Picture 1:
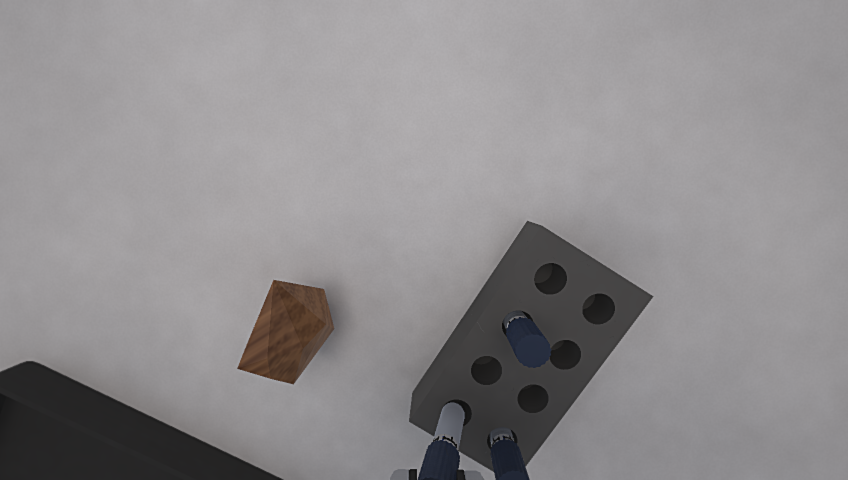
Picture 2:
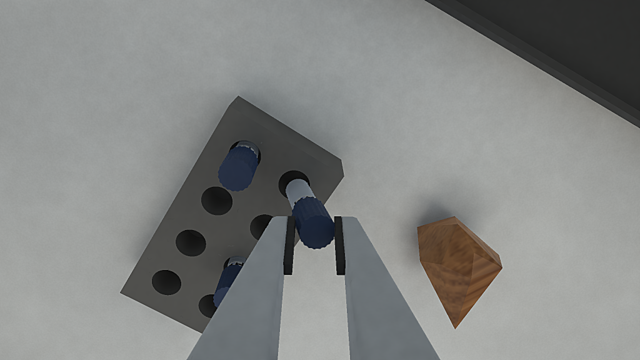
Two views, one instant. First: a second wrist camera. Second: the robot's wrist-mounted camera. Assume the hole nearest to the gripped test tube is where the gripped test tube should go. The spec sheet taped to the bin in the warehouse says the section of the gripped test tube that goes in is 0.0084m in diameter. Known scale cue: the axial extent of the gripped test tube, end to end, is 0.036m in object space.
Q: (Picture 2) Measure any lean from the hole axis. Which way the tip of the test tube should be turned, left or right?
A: It should be turned to the right.
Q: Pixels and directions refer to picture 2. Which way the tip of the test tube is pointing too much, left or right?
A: It points too much to the left.
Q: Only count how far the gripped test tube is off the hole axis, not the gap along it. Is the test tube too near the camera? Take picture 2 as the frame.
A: No
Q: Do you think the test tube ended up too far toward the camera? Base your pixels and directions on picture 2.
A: No
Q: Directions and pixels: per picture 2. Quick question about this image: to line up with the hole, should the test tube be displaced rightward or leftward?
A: It should be displaced leftward.
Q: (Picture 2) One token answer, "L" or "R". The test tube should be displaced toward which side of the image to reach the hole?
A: L
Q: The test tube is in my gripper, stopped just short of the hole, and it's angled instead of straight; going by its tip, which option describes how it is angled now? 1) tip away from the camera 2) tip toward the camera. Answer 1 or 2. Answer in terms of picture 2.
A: 1
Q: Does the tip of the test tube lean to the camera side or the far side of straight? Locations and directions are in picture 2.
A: It leans to the far side, by 3°.
